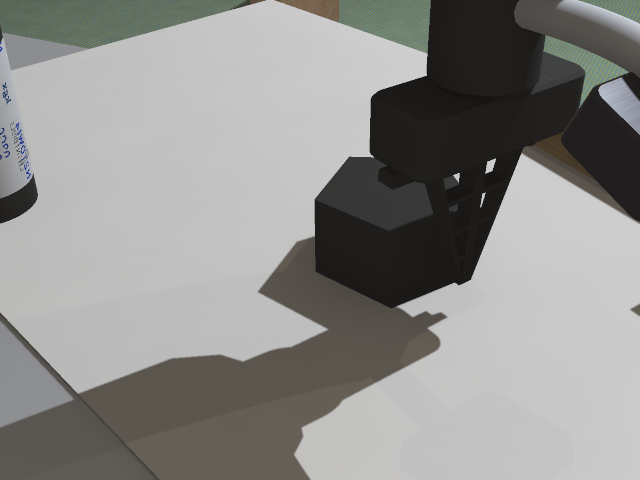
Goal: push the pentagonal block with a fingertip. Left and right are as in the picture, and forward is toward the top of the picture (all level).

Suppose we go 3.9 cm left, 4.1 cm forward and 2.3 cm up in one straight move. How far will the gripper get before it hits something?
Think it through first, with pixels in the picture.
Path of the gripper's tip: [461, 280] to [374, 192]
Height above the table: 1.7 cm to 4.0 cm
After 1.5 cm, a finger hits the pentagonal block at [454, 211].
Answer: About 1.5 cm
